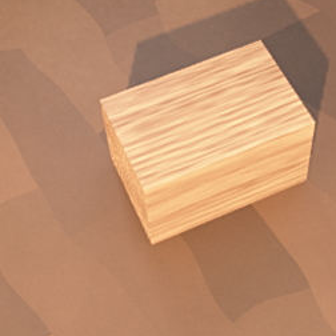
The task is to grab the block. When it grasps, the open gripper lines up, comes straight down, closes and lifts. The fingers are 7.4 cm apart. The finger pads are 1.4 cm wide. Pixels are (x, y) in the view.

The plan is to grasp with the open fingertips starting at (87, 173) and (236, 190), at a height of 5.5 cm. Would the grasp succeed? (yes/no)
no
